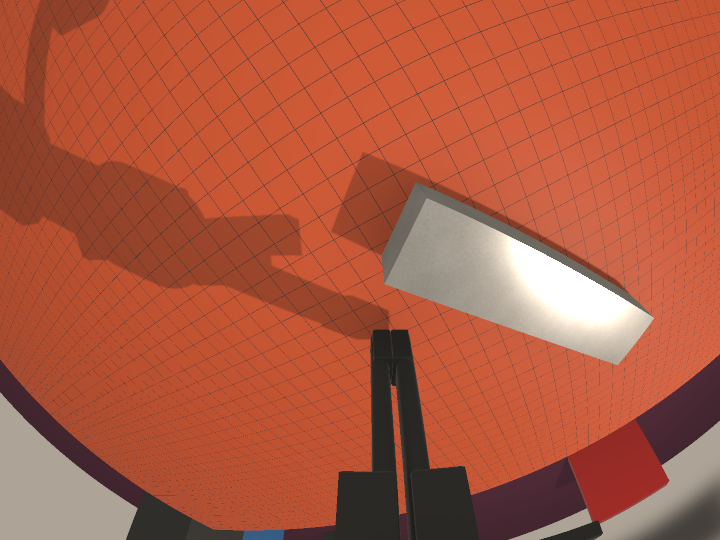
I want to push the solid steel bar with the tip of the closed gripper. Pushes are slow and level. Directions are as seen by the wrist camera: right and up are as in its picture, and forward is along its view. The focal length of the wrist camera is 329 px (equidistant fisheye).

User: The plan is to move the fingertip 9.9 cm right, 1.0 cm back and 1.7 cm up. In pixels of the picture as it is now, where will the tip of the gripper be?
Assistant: [567, 308]

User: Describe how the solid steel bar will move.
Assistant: It slides, and turns counterclockwise by about 10° (seen from above).

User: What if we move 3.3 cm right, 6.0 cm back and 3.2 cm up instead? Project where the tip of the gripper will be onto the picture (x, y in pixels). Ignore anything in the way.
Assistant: [500, 288]

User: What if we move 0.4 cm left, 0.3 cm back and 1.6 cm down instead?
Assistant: [381, 375]

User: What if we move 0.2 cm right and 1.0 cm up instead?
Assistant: [394, 324]

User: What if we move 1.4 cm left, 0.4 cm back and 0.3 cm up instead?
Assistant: [363, 339]

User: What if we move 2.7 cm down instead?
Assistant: [388, 393]
